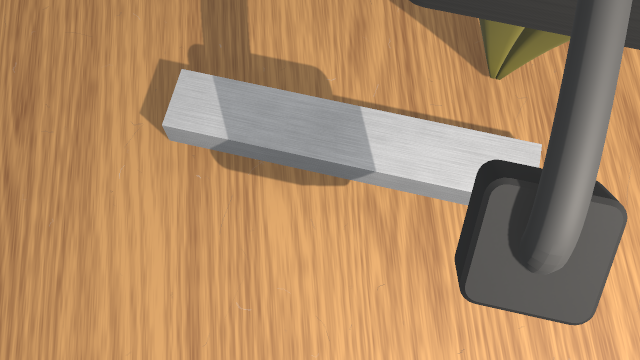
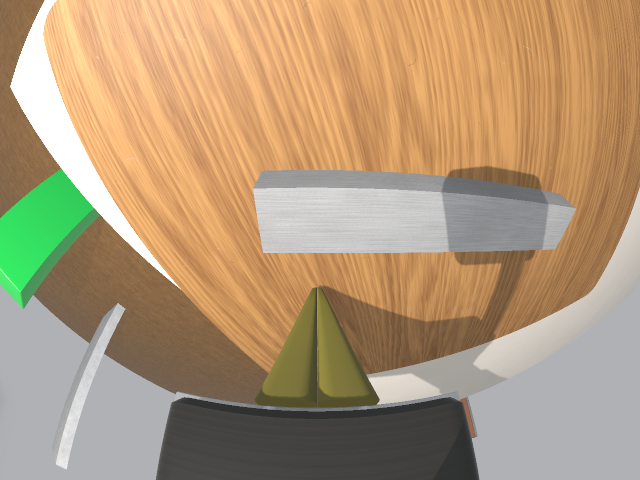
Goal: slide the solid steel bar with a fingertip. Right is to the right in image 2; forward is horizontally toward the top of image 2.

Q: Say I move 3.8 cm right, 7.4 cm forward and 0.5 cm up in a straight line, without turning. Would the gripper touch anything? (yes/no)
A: yes
